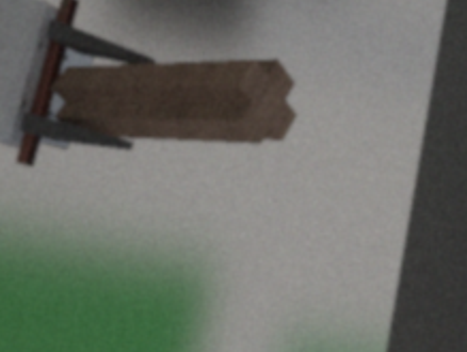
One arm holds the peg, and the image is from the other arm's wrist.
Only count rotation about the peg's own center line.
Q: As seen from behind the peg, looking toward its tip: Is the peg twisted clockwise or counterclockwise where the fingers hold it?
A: counterclockwise
